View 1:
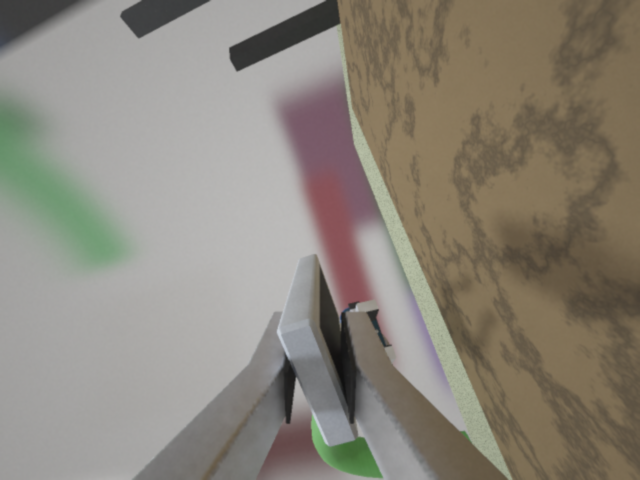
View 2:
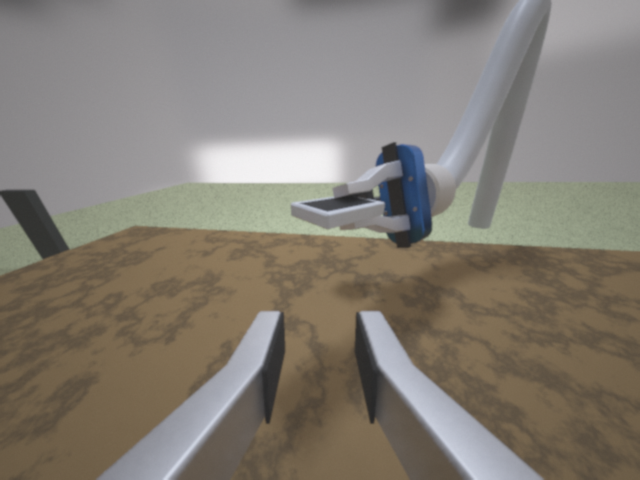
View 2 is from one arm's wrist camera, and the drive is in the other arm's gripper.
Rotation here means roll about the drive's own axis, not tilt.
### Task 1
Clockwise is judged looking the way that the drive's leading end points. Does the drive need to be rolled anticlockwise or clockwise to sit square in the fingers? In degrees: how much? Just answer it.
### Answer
Clockwise, 19°
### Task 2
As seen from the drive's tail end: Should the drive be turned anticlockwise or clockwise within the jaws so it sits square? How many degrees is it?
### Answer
Clockwise, 19°
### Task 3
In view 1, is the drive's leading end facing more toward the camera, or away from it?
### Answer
Away
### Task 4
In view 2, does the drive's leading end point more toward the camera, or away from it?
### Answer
Toward
